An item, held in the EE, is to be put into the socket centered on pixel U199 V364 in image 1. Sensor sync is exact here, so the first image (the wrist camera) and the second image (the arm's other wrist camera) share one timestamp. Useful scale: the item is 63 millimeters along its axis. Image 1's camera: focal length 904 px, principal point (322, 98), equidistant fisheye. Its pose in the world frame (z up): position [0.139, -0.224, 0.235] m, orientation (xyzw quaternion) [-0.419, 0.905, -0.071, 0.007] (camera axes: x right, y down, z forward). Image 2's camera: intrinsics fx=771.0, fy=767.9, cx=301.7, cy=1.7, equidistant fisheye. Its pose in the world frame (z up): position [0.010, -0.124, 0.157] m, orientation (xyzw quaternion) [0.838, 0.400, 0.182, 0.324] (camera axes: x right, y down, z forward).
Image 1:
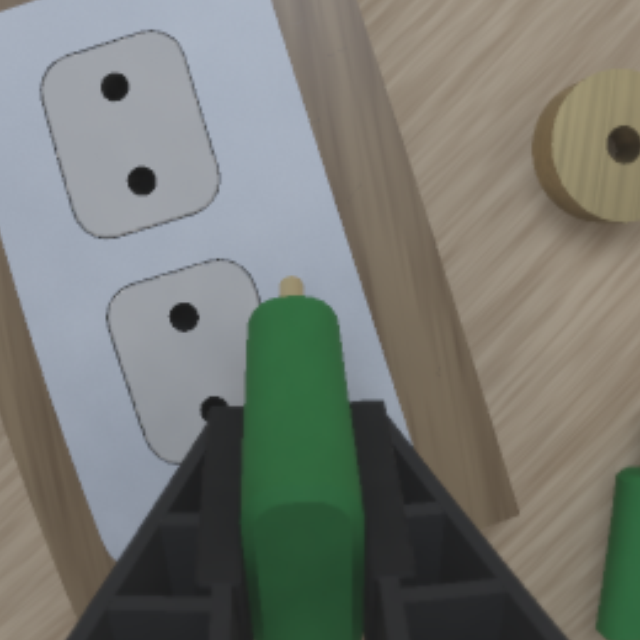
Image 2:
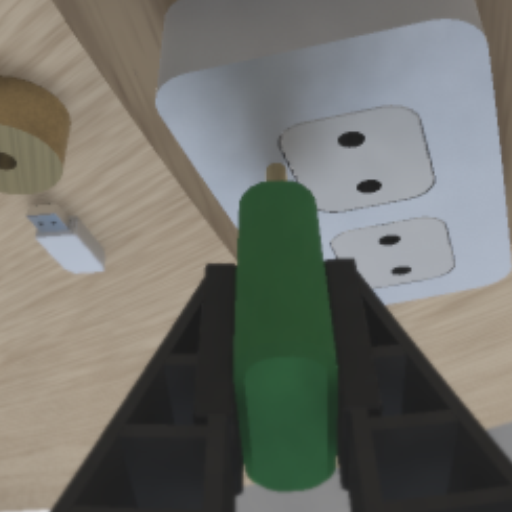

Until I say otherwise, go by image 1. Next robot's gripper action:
Tilt the item's tail end 26° toward the top of the picture, pivoting on its leading end. Twist it 15° anticlockwise, as seen from its tail end. Shift the item 17.8 mm to the left and 7.5 mm toward the bottom of the picture. Then slide it straight in.
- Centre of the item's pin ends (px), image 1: (293, 330)
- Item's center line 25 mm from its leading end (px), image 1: (297, 413)
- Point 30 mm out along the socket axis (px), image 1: (182, 393)
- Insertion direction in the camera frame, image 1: [-0.05, 0.13, 0.99]
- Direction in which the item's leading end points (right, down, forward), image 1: [-0.05, -0.31, 0.95]
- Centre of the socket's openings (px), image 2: (360, 164)
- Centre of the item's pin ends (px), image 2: (277, 207)
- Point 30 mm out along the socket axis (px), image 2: (374, 290)
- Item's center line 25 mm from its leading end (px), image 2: (281, 279)
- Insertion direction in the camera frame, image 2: [-0.05, -0.69, 0.72]
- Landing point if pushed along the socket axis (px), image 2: (277, 184)
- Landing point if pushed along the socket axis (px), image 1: (292, 326)
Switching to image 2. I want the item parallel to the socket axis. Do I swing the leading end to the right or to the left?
Right
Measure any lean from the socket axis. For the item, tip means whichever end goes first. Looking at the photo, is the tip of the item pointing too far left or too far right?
It's pointing too far left.
